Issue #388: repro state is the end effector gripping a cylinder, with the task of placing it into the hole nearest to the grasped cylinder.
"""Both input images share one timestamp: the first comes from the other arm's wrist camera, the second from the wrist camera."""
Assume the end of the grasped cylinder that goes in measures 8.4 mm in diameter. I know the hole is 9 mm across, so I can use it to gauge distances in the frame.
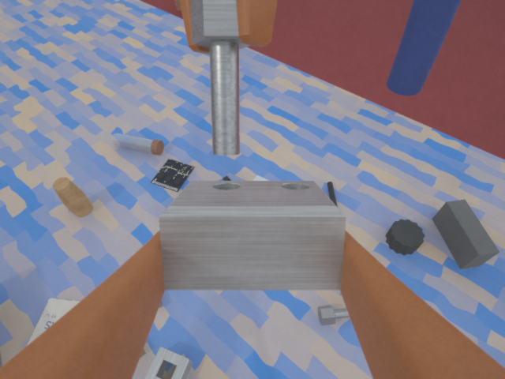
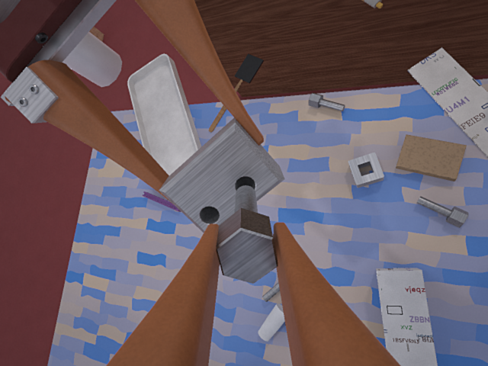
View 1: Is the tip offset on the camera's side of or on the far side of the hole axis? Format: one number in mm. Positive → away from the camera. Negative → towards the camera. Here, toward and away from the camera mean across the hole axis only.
0
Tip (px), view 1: (226, 153)
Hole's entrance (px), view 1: (227, 186)
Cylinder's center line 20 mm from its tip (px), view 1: (224, 85)
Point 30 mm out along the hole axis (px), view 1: (224, 87)
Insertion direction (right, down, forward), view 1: [0.00, 0.97, 0.24]
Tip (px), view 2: (245, 195)
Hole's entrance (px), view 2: (245, 186)
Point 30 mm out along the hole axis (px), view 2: (246, 216)
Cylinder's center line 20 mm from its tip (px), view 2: (246, 216)
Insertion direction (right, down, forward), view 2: [-0.01, -0.34, 0.94]
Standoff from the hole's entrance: 10 mm
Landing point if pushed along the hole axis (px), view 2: (245, 186)
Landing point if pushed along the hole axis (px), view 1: (226, 186)
